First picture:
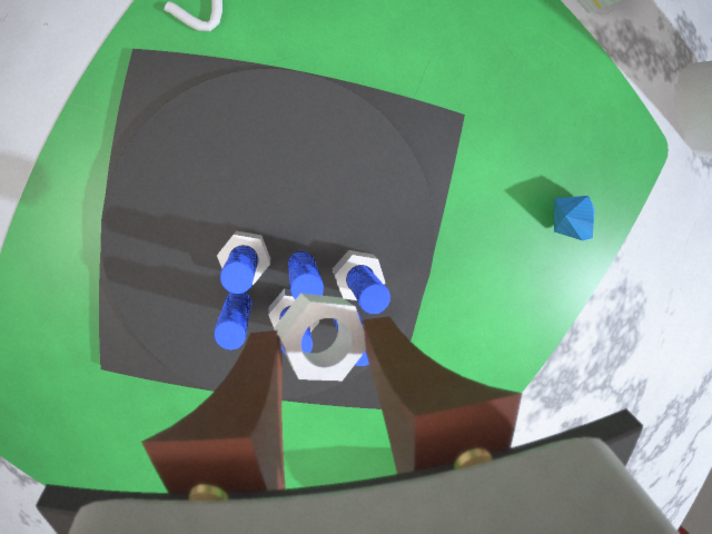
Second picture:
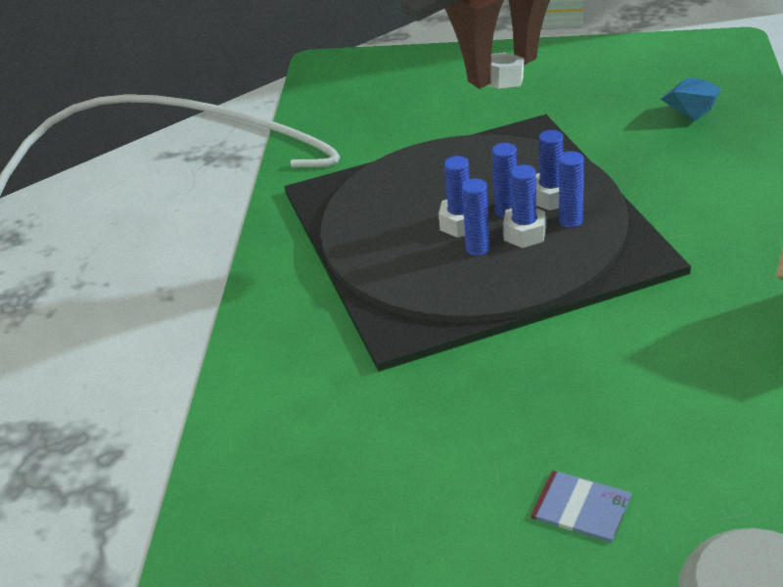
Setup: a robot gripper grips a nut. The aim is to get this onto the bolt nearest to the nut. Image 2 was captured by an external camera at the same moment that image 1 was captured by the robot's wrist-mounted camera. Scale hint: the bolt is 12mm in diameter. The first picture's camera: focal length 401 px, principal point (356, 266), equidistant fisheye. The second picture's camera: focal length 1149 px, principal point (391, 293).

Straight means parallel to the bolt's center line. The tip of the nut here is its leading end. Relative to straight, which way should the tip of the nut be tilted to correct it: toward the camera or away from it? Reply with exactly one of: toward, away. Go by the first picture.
toward

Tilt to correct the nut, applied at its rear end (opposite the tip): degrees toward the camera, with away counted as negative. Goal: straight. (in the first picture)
-4°

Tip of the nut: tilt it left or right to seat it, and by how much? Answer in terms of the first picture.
Right by 11°
